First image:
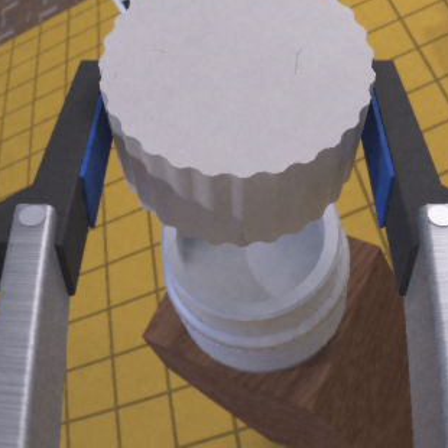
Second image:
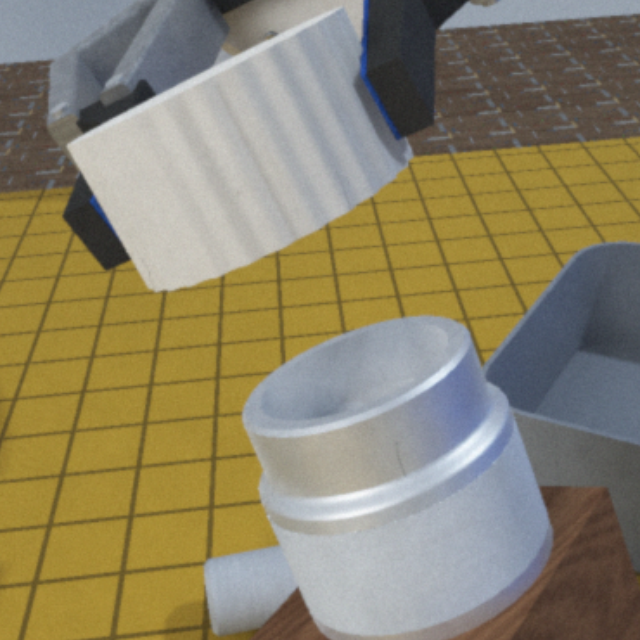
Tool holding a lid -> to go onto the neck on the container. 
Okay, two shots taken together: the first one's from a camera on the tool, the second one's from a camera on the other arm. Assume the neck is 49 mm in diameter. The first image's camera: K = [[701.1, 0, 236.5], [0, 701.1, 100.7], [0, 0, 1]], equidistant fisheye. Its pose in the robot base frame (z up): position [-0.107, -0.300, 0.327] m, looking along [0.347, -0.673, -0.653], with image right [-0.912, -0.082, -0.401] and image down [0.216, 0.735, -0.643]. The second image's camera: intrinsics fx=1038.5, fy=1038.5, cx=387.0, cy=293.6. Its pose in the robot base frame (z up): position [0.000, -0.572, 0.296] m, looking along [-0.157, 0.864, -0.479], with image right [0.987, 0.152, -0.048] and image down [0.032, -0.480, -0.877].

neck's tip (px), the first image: [250, 232]
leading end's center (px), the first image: [236, 138]
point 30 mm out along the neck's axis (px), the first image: [238, 178]
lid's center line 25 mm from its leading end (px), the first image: [236, 68]
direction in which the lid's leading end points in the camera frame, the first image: [0.00, 0.60, 0.80]
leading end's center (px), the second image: [280, 216]
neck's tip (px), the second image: [353, 368]
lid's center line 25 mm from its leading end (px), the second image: [215, 93]
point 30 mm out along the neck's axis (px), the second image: [300, 232]
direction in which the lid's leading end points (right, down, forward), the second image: [0.43, 0.86, 0.28]
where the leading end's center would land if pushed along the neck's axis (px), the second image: [346, 384]
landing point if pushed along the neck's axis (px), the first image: [250, 208]
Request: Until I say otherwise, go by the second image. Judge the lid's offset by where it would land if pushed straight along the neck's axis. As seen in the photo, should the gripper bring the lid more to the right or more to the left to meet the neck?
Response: It should bring it more to the right.
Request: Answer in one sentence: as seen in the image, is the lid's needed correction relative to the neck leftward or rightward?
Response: Its needed correction is rightward.
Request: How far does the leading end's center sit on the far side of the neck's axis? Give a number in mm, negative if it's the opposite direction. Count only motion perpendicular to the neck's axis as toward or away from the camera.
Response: -6.9
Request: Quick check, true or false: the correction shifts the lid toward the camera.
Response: False
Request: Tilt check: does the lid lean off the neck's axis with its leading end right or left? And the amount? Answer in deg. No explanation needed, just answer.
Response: right, 6.0°
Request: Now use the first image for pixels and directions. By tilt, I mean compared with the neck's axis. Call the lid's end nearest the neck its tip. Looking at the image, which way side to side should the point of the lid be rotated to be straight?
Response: Right
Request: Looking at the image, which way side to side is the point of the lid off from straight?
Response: Left
